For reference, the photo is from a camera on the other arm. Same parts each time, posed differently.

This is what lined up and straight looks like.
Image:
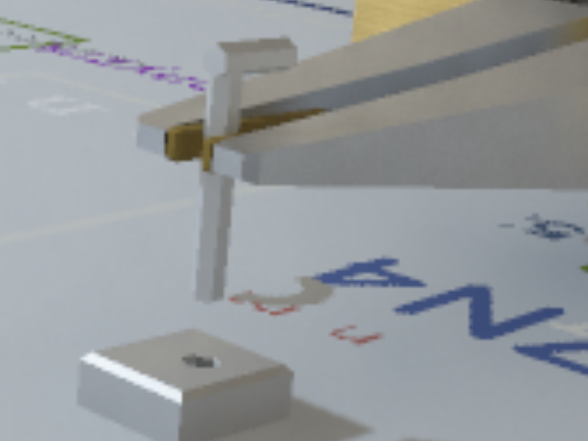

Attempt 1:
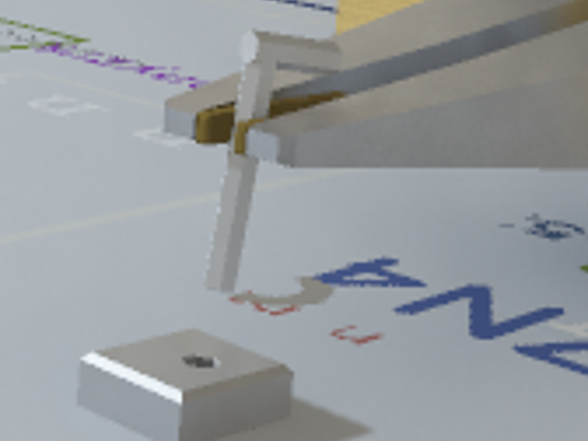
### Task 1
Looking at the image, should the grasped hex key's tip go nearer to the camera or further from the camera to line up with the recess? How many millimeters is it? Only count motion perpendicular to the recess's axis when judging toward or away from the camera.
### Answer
Further, 0.4 mm

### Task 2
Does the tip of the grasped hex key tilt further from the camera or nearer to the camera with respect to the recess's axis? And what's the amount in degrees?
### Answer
Nearer, 6°

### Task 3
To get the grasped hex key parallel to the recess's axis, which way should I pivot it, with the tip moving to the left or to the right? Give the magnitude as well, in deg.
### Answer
Right, 6°
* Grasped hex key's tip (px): (218, 288)
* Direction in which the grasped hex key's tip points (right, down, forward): [-0.18, 0.98, 0.07]
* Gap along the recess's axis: 9.9 mm
